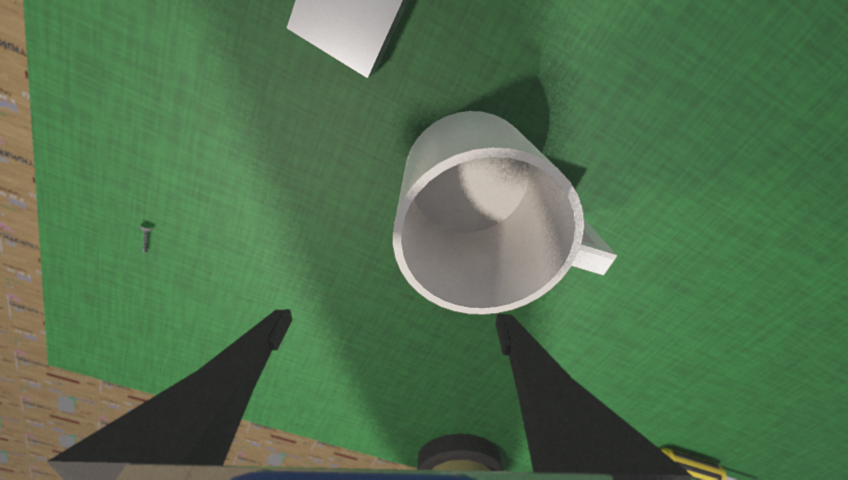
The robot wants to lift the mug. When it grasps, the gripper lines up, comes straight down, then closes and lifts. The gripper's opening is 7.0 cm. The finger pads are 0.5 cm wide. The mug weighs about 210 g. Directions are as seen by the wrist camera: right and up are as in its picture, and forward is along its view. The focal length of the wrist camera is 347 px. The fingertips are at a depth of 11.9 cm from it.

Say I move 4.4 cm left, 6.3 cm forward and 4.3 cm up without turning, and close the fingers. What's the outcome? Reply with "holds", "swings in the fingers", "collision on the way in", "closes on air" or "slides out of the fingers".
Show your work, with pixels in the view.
Open fingertips: [253, 206] and [386, 209]
Their height above the table: 4.6 cm
Way in: a finger hits the mug at [393, 244].
Answer: collision on the way in

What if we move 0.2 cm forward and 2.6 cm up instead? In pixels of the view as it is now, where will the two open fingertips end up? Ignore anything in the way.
[294, 238] and [494, 242]

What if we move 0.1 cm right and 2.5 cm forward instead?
[317, 301] and [486, 304]
